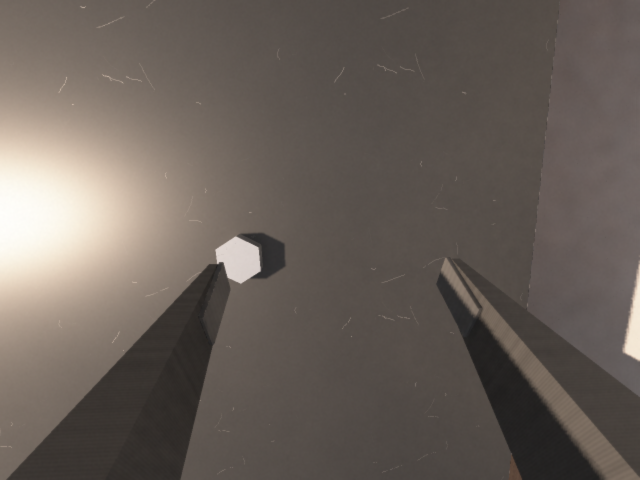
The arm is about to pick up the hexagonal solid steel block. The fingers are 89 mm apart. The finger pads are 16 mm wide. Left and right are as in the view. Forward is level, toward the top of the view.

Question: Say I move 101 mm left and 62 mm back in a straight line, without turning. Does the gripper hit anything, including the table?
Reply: No
